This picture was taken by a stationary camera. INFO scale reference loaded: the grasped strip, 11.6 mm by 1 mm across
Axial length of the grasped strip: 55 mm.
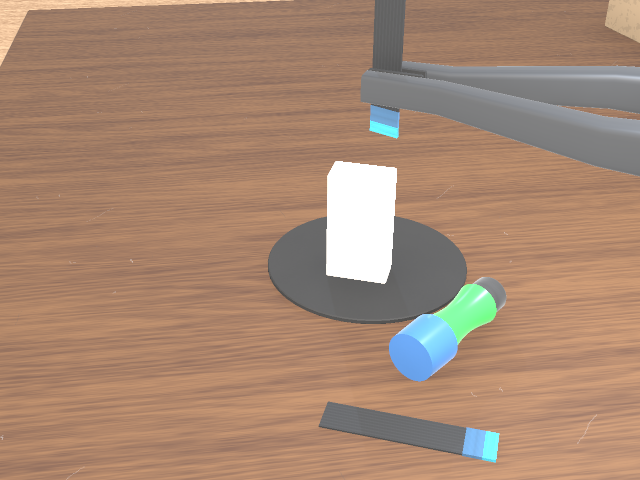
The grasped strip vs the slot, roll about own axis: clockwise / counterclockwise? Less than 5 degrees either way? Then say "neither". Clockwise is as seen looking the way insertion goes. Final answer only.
clockwise
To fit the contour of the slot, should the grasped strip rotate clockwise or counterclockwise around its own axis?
counterclockwise
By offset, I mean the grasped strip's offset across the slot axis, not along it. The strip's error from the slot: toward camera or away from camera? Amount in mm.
Away from camera, 1.5 mm.
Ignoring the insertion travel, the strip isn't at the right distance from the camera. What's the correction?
Bring it closer to the camera.
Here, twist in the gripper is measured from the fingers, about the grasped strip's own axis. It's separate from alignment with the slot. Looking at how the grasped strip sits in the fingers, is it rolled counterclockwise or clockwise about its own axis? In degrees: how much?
clockwise, 15 degrees
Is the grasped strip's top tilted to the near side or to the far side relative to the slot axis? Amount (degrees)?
near side, 1 degree
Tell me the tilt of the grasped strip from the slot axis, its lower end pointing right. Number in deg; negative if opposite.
0
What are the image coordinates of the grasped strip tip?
[383, 133]
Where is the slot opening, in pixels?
[362, 171]
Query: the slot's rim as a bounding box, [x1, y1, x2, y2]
[346, 168, 379, 174]
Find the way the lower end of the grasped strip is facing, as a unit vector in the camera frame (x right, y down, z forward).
[0.00, 0.85, 0.52]
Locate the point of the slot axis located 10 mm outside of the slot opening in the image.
[363, 147]
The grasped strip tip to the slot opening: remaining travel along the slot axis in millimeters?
14.9 mm
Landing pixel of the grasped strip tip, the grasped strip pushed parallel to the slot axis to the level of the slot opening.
[381, 170]
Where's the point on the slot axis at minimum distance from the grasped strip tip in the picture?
[363, 134]
